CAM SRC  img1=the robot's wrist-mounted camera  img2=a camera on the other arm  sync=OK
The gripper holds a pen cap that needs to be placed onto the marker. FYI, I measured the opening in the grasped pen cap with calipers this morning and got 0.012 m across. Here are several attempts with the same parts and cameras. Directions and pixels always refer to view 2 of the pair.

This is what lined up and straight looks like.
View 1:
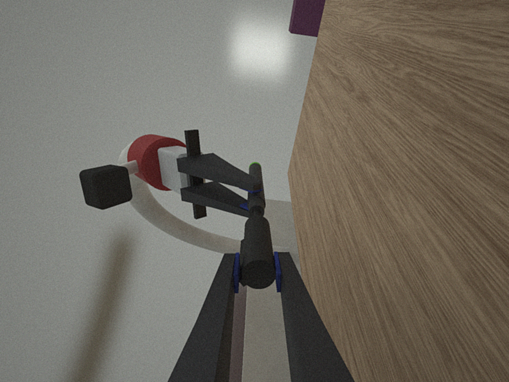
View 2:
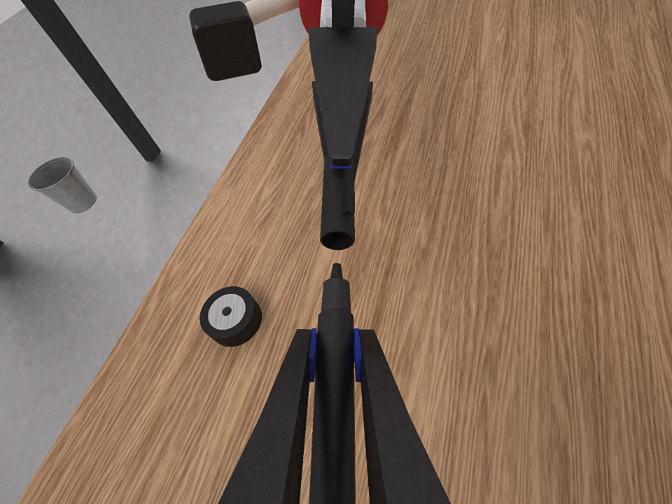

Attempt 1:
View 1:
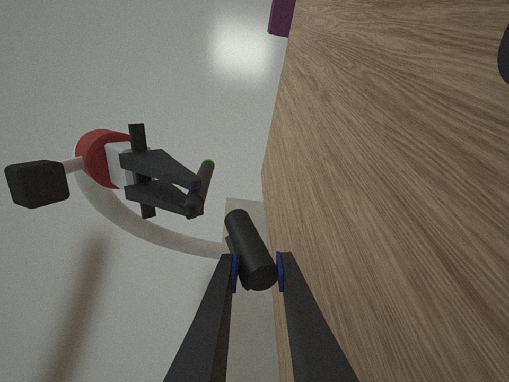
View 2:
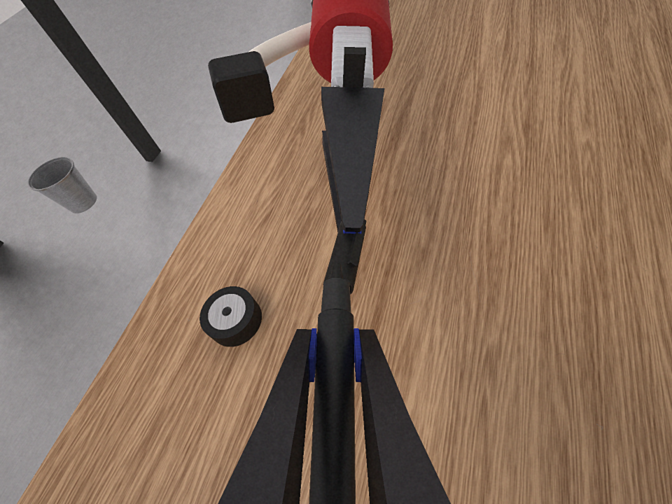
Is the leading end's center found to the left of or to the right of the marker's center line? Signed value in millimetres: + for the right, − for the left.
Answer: 1

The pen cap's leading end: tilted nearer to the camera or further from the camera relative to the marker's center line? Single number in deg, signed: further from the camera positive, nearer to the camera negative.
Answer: -14

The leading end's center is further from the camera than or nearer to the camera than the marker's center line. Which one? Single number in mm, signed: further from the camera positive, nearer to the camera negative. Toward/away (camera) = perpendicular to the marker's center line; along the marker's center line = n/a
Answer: 26
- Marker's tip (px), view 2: [336, 265]
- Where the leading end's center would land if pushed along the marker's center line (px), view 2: [338, 296]

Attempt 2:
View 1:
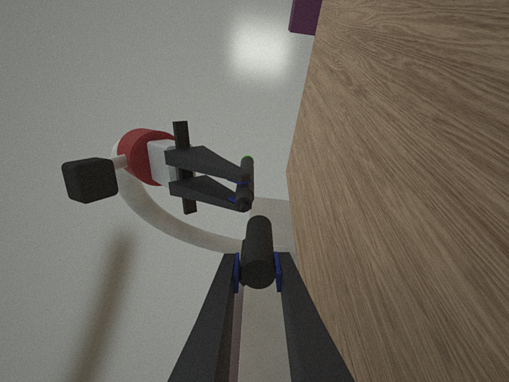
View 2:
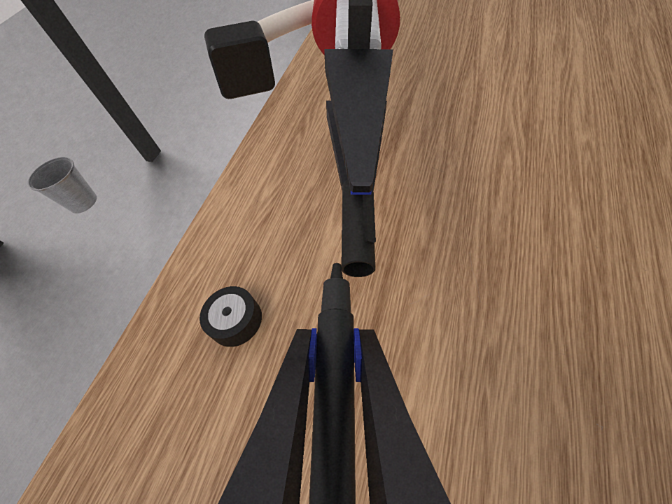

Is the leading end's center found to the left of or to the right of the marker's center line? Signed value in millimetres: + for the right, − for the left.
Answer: 8

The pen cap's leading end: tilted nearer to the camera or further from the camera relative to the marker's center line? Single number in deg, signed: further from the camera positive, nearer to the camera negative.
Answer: 2

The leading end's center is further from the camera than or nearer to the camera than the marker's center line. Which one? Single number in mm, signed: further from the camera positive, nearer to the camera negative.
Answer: 9
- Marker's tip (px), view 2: [336, 265]
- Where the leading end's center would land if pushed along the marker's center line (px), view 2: [358, 276]
